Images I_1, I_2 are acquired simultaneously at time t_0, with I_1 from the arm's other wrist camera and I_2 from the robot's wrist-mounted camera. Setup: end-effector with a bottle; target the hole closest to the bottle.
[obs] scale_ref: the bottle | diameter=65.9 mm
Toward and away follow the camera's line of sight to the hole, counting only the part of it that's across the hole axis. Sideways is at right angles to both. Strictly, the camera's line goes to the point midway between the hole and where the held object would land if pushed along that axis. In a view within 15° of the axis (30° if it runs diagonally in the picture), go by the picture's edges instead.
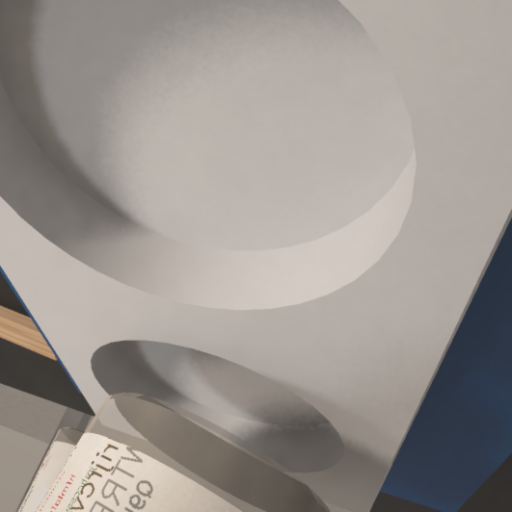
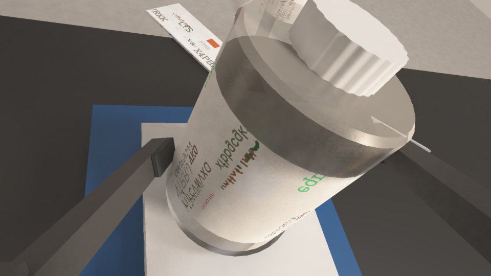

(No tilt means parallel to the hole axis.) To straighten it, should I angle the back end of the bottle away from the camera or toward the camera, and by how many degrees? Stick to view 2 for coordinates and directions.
Toward the camera, 7 degrees
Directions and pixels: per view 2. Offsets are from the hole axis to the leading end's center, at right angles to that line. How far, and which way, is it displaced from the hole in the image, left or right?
2 mm left
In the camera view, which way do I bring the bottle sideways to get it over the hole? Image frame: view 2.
To the right
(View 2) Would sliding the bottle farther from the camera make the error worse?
No
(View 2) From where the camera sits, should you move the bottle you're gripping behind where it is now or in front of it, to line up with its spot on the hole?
Behind
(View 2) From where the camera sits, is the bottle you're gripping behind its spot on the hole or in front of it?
In front
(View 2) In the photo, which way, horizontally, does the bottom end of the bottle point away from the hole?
Left
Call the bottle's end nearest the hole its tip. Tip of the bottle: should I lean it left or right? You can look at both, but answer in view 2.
Right.
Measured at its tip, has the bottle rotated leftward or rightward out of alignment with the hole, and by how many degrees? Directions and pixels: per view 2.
Leftward, 6°
